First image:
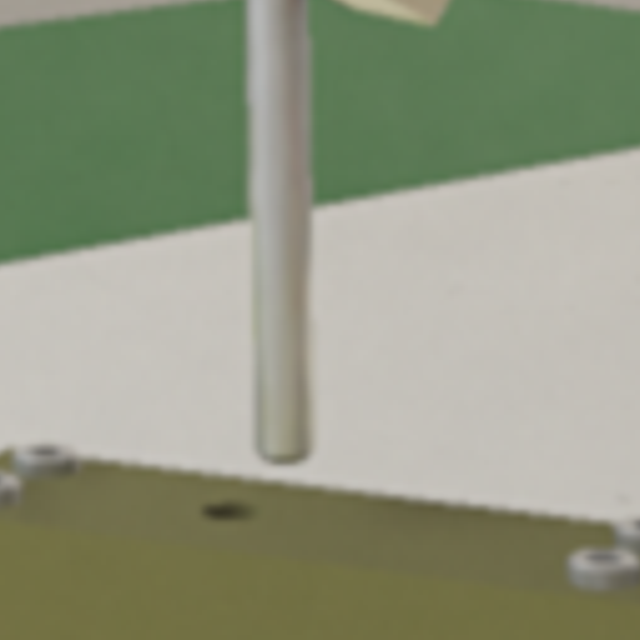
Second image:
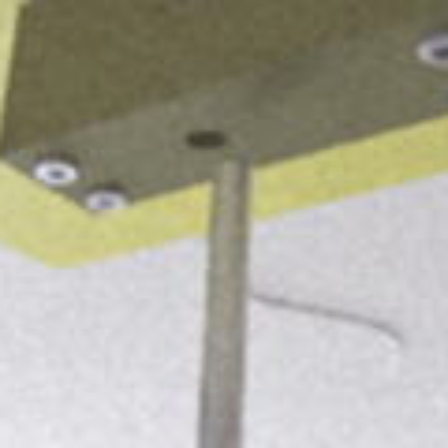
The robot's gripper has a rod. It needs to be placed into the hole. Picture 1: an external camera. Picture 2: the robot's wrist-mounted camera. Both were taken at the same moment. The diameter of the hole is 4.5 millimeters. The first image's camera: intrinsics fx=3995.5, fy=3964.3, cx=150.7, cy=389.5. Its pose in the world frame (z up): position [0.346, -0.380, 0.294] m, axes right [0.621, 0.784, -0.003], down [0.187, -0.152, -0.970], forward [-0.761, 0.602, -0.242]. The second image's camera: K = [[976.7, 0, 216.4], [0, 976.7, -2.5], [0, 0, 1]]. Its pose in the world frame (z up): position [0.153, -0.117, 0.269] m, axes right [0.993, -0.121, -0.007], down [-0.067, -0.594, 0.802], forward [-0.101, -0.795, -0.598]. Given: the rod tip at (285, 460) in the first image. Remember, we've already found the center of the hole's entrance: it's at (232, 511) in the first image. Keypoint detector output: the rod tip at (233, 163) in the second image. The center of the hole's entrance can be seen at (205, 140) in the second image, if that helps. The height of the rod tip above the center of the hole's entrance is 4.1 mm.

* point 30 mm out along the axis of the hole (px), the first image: (233, 89)
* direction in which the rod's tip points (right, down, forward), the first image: [0.03, 0.98, 0.20]
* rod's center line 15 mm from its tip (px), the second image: (226, 307)
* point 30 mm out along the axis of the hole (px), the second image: (201, 439)
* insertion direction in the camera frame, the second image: [0.01, -0.80, 0.60]
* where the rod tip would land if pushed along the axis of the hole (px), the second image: (233, 128)
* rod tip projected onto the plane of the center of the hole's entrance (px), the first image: (285, 516)
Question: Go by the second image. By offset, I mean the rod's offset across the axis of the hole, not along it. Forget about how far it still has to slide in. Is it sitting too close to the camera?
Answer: Yes
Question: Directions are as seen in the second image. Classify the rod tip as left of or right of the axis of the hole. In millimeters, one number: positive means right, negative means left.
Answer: 3
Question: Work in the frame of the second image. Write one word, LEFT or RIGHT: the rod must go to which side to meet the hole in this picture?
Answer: LEFT
